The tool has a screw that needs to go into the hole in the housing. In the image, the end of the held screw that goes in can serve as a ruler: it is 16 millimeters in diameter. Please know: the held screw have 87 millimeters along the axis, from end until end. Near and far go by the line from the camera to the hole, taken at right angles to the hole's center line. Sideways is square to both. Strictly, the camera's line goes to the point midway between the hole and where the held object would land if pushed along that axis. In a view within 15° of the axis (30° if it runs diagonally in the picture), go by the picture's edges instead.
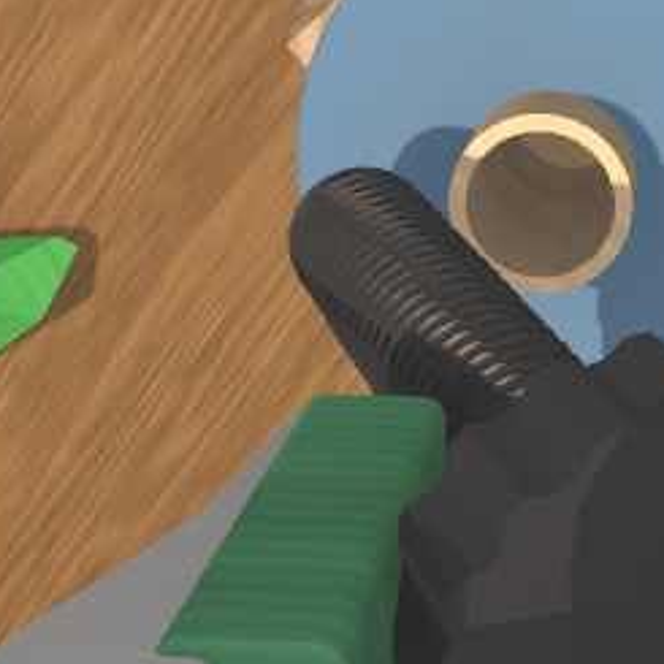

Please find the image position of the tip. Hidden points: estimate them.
(358, 235)

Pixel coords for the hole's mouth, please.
(540, 205)

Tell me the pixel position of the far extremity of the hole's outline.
(506, 269)

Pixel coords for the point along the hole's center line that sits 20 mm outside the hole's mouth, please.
(523, 255)

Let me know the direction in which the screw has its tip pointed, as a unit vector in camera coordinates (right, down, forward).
[-0.32, -0.40, 0.86]

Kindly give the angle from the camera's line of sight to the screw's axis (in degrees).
24°

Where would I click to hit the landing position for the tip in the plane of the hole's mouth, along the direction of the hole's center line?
(375, 210)

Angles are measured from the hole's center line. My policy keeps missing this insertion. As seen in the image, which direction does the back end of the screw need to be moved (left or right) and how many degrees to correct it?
Left, 24 degrees

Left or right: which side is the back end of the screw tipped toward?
Right

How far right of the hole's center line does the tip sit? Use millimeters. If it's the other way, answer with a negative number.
-16.0

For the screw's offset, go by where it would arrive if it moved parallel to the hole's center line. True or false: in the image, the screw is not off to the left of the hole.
False

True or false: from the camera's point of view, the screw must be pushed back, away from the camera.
False

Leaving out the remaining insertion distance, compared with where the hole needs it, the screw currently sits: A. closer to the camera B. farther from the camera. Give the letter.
B
